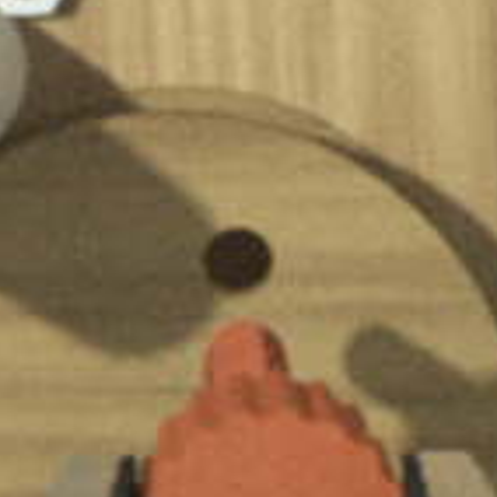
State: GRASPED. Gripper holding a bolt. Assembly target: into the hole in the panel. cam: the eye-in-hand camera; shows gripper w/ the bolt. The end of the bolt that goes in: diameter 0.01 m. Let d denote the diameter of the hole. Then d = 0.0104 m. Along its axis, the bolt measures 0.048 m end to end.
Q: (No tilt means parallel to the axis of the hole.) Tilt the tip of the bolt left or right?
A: Right
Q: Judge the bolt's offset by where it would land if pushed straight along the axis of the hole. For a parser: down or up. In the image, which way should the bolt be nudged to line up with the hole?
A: up
